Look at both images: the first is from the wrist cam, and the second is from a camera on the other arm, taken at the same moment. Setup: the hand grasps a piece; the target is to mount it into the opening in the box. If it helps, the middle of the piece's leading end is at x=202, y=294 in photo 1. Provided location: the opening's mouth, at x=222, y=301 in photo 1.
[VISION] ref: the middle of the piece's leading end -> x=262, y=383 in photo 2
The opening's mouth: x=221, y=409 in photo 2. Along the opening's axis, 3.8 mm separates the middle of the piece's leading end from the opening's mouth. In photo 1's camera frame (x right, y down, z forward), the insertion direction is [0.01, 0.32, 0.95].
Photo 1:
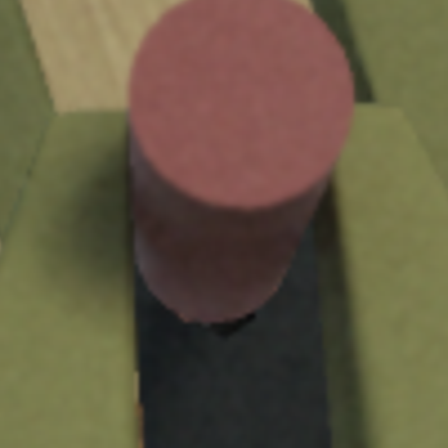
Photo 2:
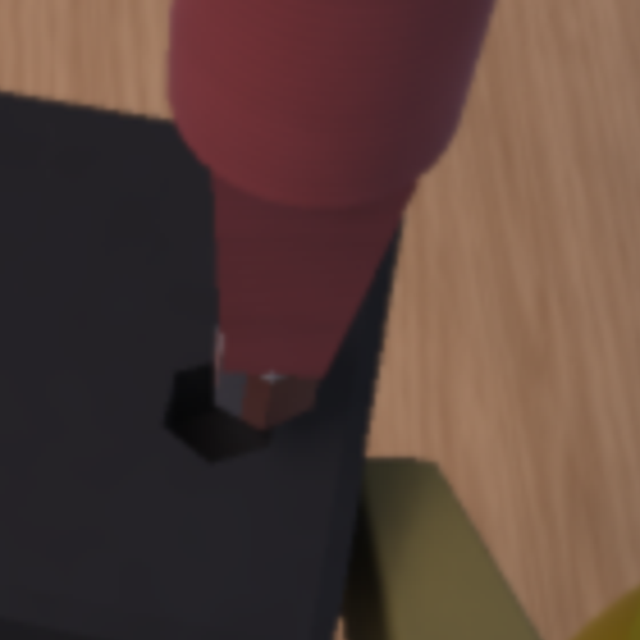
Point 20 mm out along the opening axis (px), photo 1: x=233, y=261
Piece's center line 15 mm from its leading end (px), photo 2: x=292, y=212
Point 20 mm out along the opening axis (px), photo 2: x=251, y=185
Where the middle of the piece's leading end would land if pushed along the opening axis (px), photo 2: x=256, y=418
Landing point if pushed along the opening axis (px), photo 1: x=200, y=301
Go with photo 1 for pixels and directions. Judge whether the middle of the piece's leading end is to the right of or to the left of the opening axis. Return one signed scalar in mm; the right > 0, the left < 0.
-1.9
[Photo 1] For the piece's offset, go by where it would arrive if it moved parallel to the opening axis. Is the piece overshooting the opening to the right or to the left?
left
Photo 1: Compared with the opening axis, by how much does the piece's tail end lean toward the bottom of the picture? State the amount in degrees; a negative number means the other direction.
0
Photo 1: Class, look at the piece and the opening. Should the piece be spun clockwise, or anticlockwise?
clockwise
